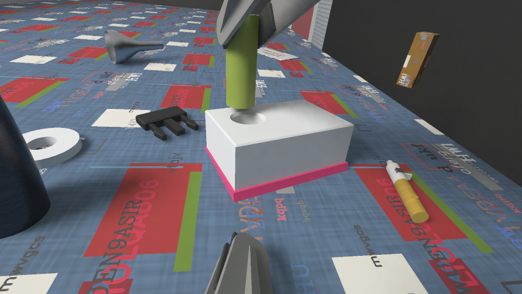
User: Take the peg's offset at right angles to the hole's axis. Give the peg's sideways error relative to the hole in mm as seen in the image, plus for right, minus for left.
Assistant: -6 mm

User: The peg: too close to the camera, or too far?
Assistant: Too far

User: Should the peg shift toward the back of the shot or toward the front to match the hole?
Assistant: Toward the front

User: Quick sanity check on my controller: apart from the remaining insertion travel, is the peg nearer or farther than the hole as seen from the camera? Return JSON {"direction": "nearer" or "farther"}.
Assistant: {"direction": "farther"}
